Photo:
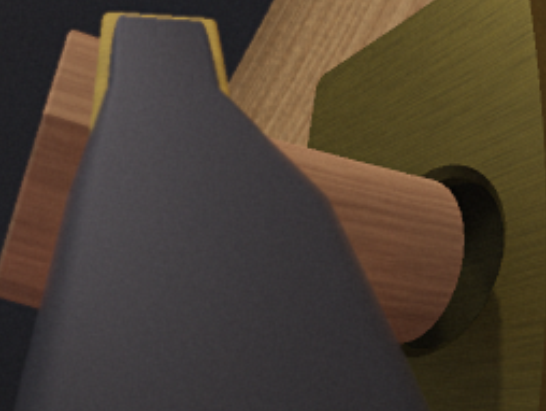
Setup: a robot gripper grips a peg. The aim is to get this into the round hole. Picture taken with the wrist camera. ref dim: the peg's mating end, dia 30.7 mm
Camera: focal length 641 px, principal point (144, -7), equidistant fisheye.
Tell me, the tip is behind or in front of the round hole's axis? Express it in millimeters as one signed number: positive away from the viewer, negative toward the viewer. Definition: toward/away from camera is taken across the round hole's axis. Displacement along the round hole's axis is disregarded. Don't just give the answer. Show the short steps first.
Tip at (410, 260), round hole at (426, 259)
Gap along the axis ≈ 5.4 mm
Pushed straight in, it lands at (429, 267)
Its miss has a component of 5.7 px toward the viewer
Scale that way ≈ 3.48 px/mm
Offset = 5.7 / 3.48 = 1.6 mm
=> -1.6
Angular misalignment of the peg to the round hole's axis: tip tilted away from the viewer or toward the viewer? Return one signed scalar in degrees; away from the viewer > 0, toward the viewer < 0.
-7
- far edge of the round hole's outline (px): (376, 241)
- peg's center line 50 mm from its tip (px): (149, 202)
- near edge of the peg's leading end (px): (457, 279)
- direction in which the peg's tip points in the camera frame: [0.95, 0.31, 0.09]
